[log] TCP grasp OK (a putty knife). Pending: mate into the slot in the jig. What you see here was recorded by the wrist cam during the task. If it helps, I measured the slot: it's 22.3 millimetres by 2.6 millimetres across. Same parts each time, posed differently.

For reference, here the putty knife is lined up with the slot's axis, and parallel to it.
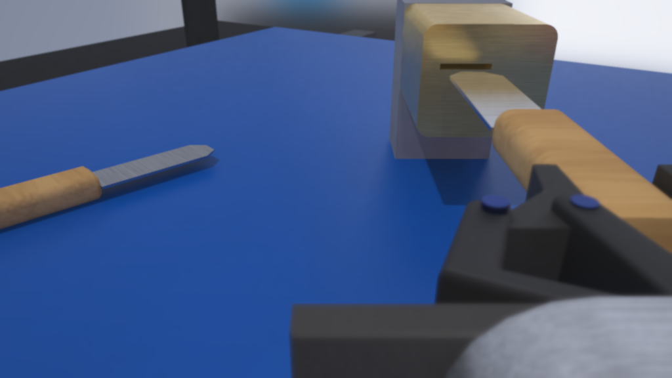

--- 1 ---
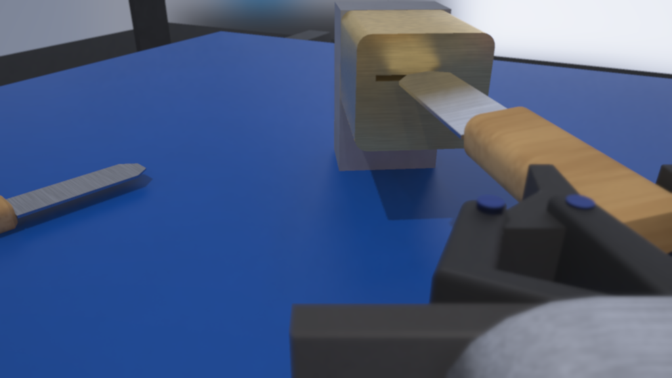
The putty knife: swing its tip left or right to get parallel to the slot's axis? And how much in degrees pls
Right, 6 degrees

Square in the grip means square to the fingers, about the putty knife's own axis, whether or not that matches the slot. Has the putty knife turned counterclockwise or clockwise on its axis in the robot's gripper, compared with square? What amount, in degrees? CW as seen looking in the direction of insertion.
Counterclockwise, 7 degrees

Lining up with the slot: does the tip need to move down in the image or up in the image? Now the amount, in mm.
Down, 1.7 mm

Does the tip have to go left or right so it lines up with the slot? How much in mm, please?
Left, 6.1 mm

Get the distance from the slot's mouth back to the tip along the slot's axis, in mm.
0.6 mm

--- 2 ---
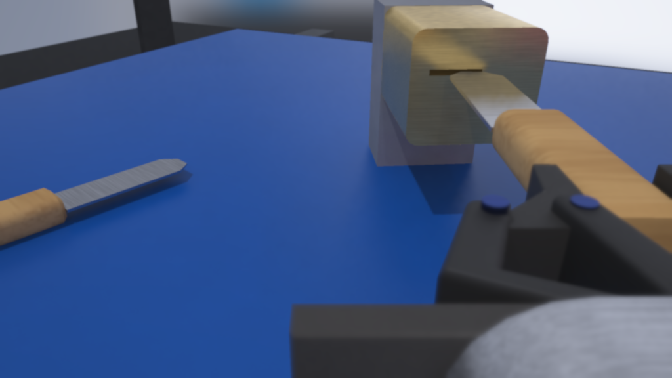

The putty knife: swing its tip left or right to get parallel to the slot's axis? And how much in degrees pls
Left, 5 degrees

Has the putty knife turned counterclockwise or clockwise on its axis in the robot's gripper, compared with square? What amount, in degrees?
0 degrees

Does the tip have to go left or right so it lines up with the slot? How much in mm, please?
Left, 6.4 mm

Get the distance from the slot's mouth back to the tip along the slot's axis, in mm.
0.7 mm
